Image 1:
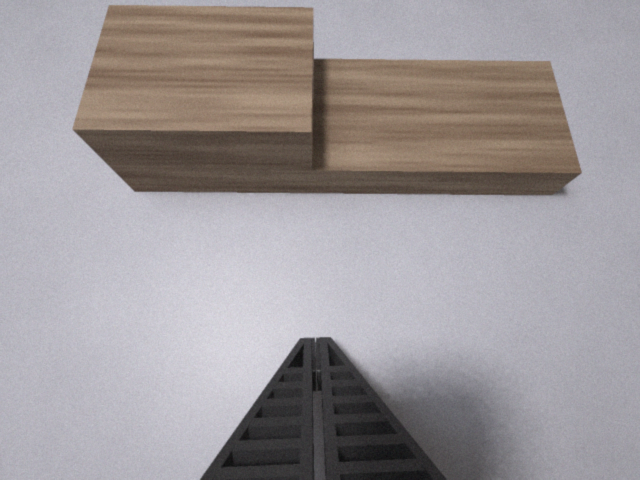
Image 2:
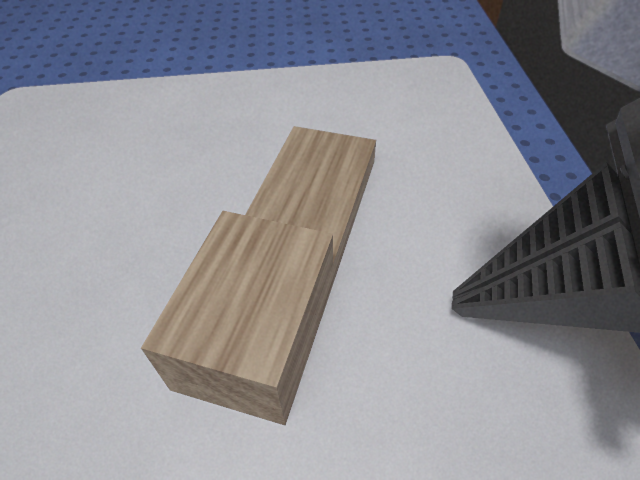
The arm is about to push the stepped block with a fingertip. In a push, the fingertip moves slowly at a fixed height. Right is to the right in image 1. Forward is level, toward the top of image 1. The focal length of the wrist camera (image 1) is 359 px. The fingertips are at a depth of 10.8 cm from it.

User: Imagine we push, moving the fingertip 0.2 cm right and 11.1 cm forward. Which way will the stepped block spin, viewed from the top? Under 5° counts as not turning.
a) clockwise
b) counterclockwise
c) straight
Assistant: b

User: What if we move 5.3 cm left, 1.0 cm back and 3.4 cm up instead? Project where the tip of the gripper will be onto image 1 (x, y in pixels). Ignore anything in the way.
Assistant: [52, 384]

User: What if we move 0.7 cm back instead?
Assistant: [315, 369]
